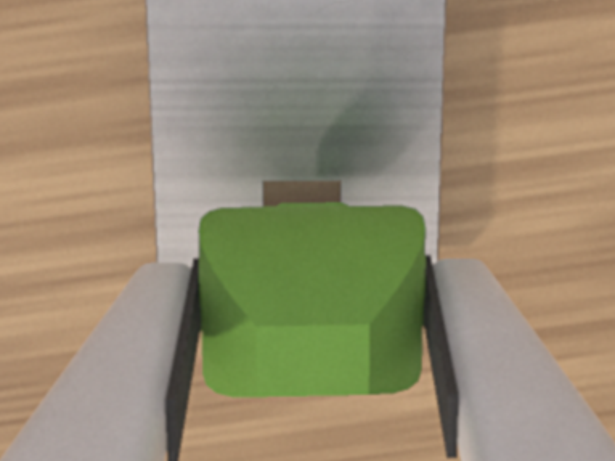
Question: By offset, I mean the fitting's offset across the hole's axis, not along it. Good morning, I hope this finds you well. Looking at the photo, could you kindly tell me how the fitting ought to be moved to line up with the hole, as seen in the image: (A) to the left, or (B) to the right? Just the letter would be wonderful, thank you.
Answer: A
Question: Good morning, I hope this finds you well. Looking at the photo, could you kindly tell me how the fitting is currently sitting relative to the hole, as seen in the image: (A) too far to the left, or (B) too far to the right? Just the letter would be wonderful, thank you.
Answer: B
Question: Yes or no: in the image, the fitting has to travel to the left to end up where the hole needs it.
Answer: Yes
